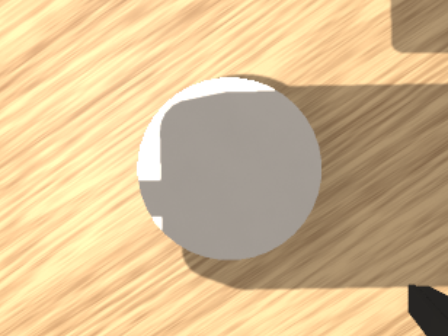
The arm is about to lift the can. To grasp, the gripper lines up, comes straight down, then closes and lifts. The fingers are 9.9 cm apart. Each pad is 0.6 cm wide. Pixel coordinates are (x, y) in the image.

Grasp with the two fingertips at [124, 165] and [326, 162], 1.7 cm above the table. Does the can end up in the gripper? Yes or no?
Yes
